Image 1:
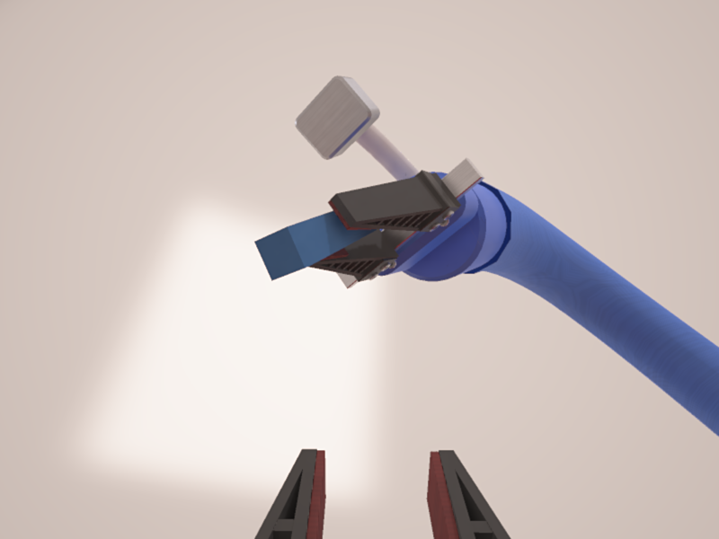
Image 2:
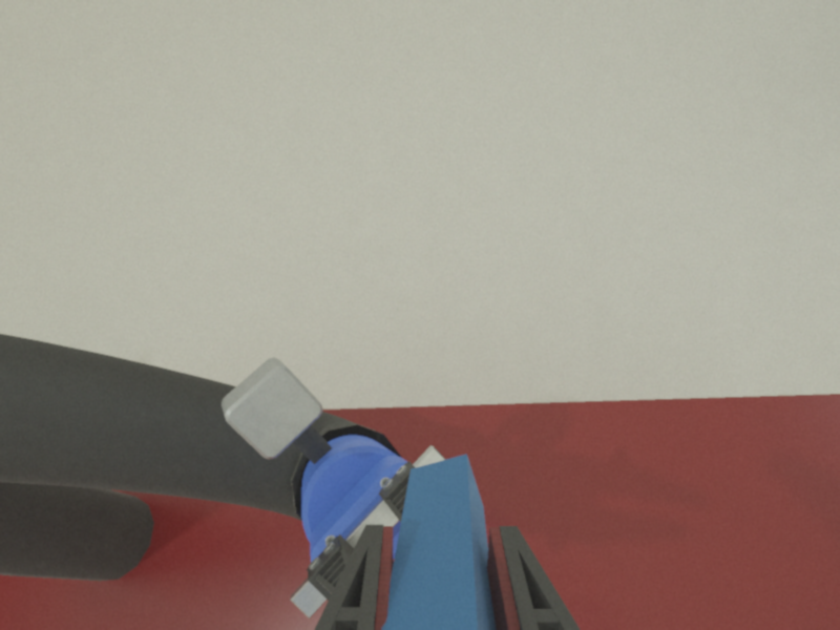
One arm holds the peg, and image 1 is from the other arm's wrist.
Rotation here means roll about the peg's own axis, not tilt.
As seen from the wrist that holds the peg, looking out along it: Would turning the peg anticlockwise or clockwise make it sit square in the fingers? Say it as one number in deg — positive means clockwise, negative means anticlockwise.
18
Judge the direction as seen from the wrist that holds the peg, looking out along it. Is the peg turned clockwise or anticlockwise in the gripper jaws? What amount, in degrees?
18 deg anticlockwise
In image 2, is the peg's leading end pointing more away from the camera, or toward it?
away
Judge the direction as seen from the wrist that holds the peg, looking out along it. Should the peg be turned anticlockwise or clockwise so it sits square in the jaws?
clockwise
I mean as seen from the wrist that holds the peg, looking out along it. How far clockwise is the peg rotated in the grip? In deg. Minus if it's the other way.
-18
